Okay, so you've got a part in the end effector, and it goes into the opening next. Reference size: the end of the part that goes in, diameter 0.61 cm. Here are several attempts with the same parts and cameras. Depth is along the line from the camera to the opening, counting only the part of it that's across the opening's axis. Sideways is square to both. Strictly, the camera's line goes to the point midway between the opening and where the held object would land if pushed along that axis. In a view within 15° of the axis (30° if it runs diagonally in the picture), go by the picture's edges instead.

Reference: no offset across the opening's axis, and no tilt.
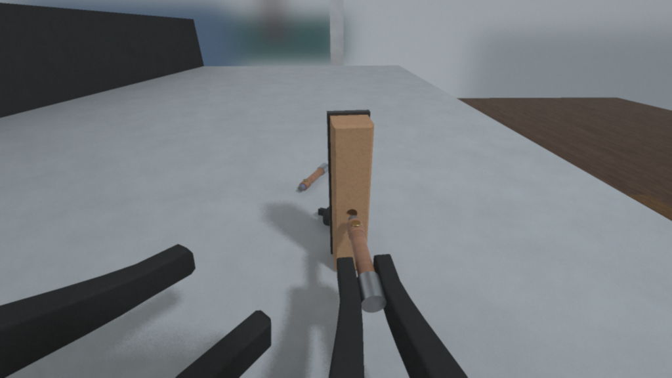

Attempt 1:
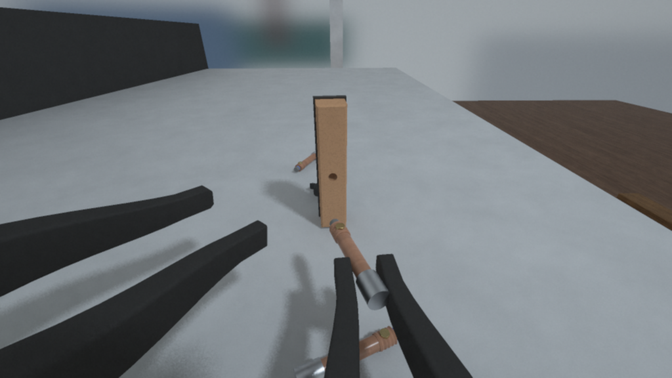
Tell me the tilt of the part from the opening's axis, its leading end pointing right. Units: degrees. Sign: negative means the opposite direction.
-14.1

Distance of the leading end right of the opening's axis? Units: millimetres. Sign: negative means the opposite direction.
-3.6
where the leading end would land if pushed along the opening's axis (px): [328, 177]

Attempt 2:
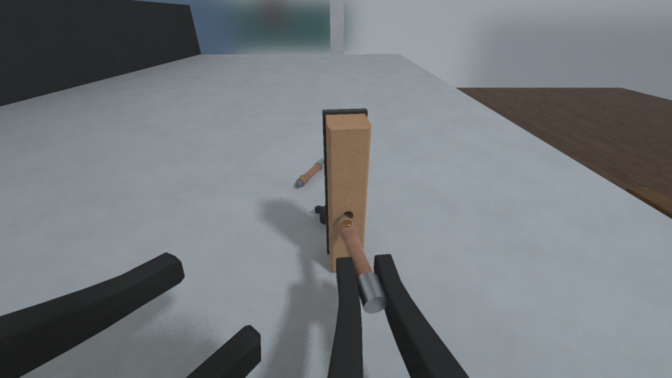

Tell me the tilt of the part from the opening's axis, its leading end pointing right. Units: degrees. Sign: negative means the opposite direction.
-7.0

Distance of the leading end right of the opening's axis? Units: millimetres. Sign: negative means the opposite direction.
-3.4
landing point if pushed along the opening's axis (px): [342, 216]

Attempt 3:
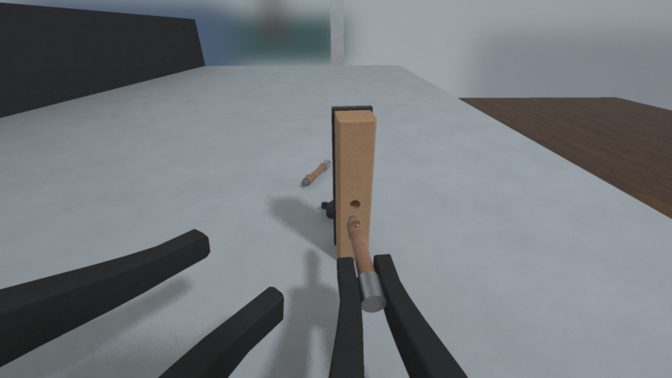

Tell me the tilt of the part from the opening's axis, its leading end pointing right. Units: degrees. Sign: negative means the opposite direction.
0.0

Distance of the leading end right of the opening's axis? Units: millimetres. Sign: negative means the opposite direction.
-3.4

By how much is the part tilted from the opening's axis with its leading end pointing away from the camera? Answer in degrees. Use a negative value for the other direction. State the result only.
0.0
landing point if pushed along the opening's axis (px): [349, 205]

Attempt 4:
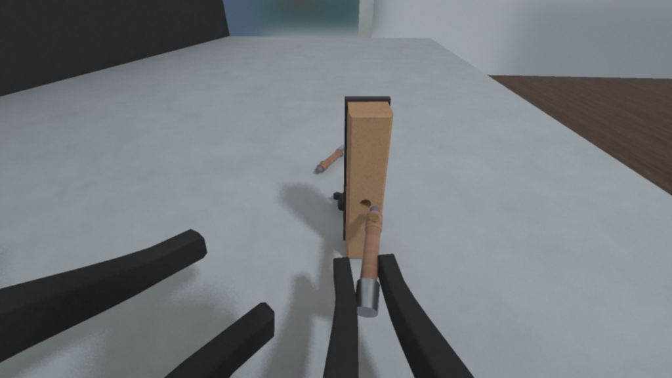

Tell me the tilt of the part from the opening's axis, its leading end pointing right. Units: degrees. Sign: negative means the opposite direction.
11.3

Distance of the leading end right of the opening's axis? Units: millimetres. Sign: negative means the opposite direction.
5.2

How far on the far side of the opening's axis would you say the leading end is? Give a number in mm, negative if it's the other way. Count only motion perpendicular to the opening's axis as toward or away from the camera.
-0.6

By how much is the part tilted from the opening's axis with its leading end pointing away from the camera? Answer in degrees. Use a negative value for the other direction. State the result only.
-7.3
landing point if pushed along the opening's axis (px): [373, 202]

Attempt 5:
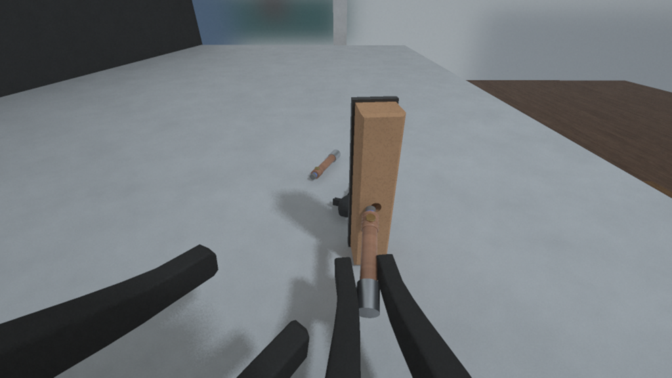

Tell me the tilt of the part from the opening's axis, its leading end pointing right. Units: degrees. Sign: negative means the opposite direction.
14.2

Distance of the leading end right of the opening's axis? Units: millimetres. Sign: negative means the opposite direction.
-3.1

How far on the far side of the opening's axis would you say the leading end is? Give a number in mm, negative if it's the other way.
-1.0

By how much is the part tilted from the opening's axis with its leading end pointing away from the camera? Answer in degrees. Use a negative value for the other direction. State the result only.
-6.9
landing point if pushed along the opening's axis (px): [370, 208]

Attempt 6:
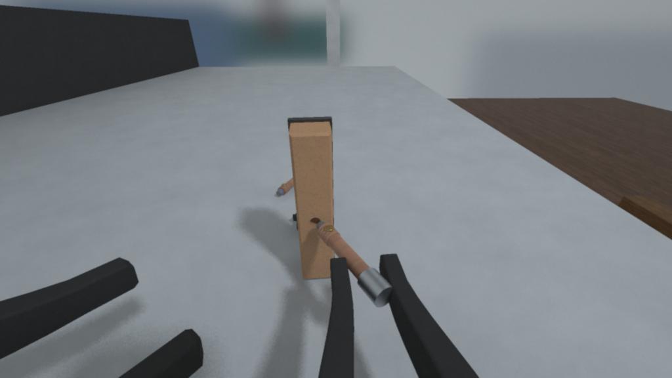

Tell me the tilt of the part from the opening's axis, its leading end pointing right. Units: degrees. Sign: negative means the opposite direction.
-24.7

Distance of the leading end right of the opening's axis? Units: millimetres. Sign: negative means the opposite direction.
3.2

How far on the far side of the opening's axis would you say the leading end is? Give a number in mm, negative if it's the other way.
-1.8

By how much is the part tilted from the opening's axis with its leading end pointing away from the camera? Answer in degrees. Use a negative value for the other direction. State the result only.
1.4
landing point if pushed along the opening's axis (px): [320, 219]

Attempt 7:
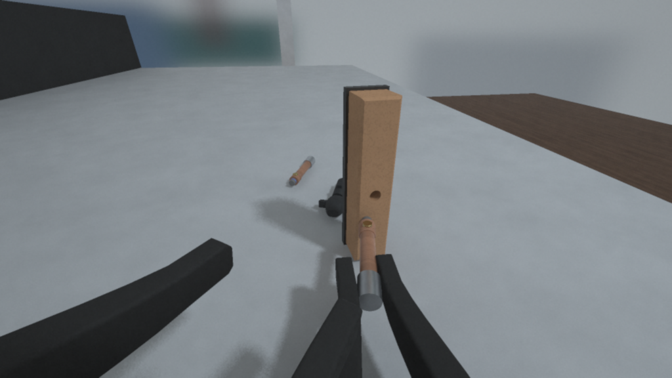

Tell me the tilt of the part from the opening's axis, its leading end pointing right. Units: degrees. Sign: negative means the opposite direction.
16.2

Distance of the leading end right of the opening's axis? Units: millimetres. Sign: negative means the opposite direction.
-12.6

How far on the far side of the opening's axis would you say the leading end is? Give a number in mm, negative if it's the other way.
10.7

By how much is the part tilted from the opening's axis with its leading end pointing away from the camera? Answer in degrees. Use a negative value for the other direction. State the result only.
11.8
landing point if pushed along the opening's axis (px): [366, 219]
